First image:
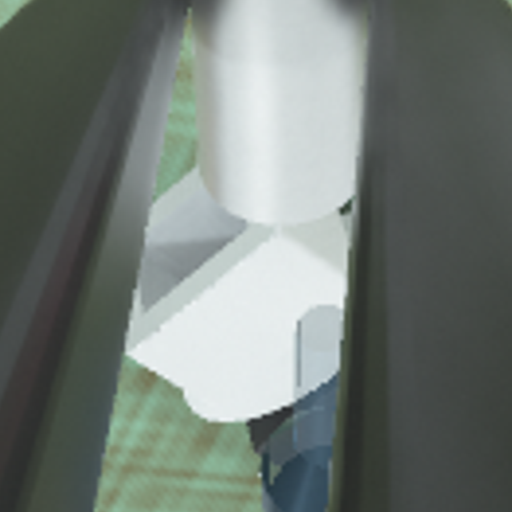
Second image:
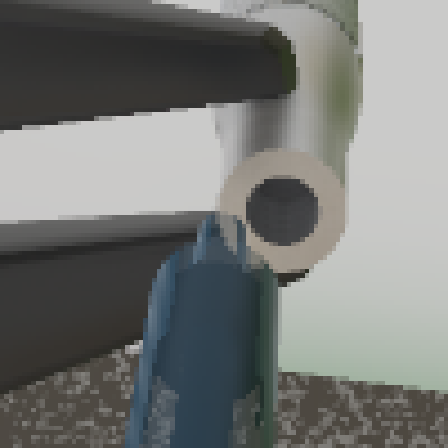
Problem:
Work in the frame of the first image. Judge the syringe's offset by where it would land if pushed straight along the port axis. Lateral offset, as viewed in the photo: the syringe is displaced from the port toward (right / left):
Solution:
Right
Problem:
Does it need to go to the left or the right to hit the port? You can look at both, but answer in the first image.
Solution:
left
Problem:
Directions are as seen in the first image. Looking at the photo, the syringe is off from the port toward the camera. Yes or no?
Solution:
Yes
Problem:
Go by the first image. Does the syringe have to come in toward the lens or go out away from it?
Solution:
out
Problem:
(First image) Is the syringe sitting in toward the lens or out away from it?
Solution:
in
